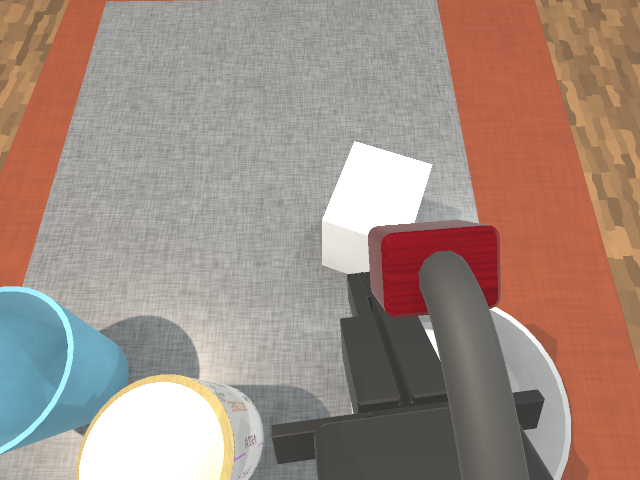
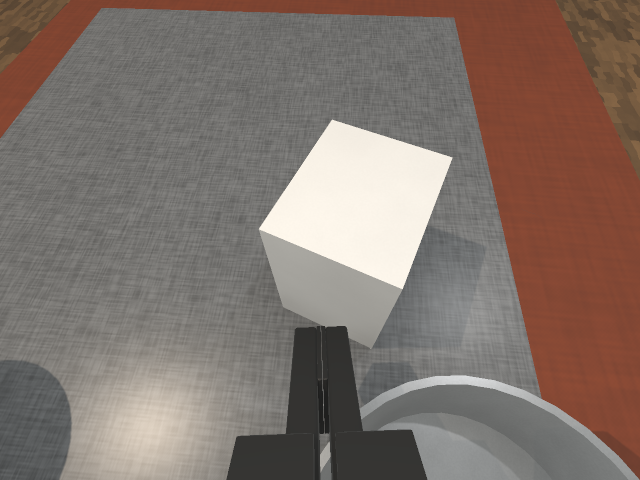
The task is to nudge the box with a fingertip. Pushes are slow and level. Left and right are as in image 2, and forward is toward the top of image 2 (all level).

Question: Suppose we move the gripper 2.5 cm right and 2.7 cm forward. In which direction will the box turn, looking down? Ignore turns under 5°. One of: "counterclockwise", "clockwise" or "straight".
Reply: counterclockwise
